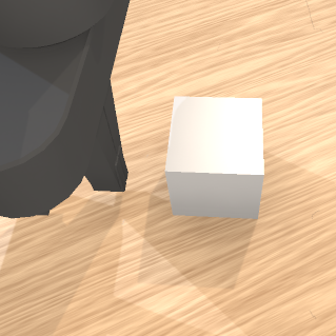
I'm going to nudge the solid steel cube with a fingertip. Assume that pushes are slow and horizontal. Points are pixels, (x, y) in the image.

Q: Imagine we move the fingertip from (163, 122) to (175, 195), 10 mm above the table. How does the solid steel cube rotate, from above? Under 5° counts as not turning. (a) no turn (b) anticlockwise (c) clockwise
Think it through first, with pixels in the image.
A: In the image, it goes mostly down.
The center of mass is at (216, 157). Projected to the push's height, it's at (216, 170).
The push's line passes left of the center of mass.
Pushing down, left of the center of mass, turns it counterclockwise.
Answer: b
